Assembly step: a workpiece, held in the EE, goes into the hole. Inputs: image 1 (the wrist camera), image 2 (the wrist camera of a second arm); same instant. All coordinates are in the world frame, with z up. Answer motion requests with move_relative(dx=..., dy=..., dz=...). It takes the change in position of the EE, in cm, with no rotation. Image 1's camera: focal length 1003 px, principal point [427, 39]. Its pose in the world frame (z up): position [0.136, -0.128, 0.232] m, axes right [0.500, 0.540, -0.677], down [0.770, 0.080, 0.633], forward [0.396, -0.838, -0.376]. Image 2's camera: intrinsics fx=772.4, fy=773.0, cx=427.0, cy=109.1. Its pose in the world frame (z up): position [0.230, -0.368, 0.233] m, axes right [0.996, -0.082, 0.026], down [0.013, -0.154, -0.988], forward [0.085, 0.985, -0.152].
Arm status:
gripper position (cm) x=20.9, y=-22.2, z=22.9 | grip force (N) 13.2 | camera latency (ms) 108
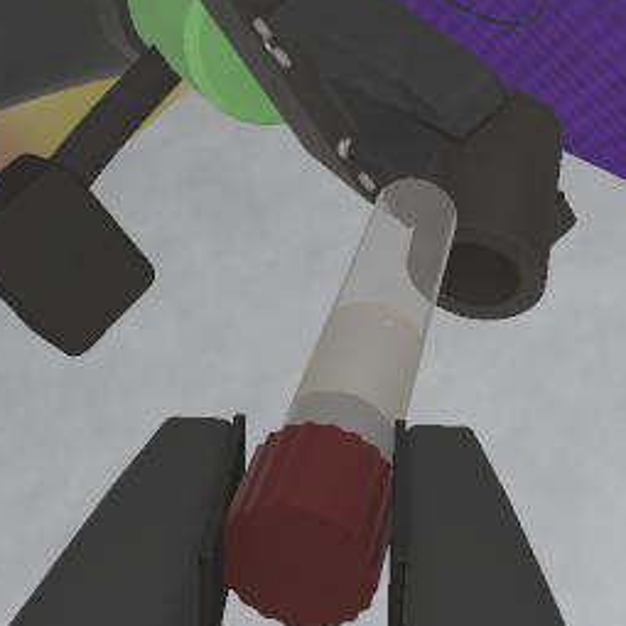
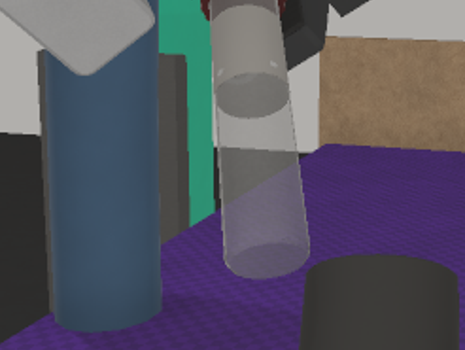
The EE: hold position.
move_relative(dx=0.0, dy=0.0, dz=0.0)
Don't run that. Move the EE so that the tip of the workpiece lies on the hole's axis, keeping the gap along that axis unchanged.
move_relative(dx=1.7, dy=0.0, dz=-0.1)
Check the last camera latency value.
108 ms
